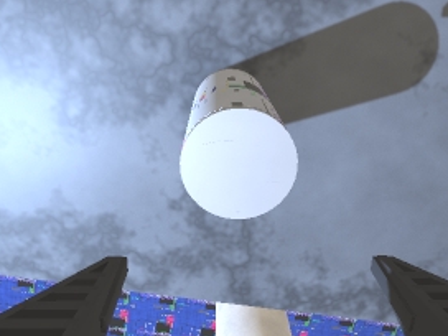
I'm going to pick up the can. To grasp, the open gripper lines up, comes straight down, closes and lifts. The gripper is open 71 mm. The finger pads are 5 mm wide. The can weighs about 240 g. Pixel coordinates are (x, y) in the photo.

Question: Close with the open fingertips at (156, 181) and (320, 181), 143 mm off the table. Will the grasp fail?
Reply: Yes
